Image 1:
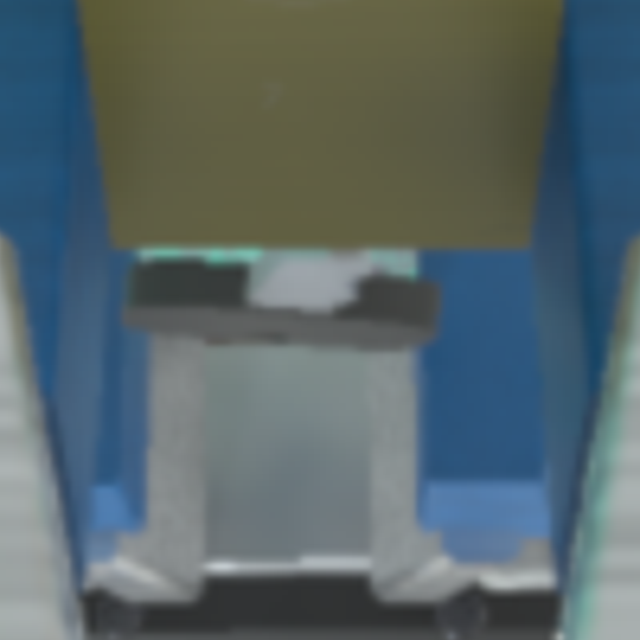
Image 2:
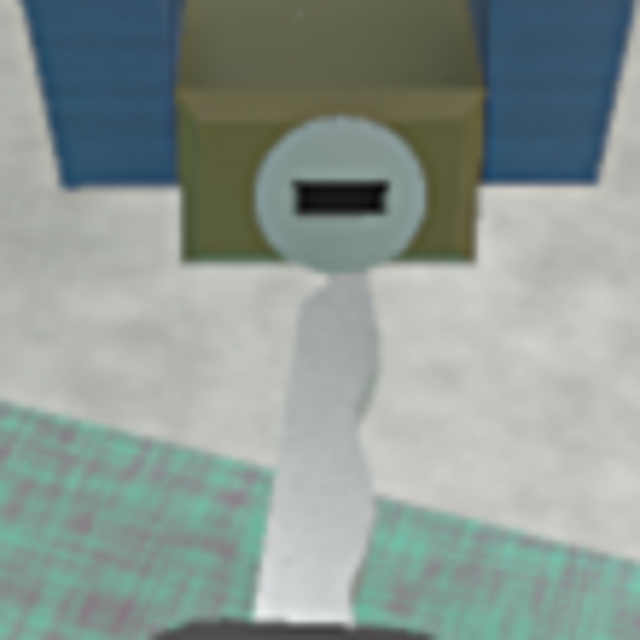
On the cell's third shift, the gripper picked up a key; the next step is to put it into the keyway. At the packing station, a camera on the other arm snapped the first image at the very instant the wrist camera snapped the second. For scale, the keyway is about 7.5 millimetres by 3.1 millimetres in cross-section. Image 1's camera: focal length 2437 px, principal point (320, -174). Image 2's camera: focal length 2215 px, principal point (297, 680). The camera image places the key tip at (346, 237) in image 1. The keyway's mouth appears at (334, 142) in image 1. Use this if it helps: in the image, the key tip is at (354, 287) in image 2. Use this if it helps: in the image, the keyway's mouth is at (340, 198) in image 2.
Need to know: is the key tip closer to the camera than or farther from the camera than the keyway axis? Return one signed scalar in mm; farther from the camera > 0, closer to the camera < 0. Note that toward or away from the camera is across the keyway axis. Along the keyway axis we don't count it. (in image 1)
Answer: 1.1
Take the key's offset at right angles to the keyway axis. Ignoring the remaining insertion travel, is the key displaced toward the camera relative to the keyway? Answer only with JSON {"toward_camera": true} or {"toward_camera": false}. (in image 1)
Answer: {"toward_camera": false}
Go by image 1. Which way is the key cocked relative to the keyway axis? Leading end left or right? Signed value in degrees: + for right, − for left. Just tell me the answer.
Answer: 7
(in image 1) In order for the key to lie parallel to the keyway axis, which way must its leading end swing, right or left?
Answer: Left
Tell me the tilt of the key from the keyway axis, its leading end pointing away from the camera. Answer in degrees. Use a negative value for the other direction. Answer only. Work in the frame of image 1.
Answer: -21
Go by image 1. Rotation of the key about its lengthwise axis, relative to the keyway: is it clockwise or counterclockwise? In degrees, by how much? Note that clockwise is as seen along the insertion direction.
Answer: Counterclockwise, 3°
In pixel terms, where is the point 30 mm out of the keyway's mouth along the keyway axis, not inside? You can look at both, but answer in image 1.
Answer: (332, 369)
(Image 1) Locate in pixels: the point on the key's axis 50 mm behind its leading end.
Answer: (270, 314)
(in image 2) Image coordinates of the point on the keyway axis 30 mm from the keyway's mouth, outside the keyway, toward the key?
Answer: (348, 381)
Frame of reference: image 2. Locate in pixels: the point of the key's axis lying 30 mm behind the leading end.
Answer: (310, 624)
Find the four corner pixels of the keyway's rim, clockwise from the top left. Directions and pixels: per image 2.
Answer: (292, 179), (388, 179), (387, 216), (292, 216)
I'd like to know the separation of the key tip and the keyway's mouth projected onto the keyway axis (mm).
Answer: 13.4 mm
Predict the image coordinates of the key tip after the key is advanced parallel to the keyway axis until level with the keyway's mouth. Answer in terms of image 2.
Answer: (350, 211)
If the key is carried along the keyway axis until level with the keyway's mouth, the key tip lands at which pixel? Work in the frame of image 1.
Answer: (347, 127)
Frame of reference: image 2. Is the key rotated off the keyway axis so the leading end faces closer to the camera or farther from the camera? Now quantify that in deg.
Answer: Closer, 21°
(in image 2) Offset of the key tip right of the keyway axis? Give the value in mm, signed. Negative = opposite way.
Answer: 0.8
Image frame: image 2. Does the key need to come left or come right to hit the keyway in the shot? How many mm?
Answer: Left, 0.8 mm
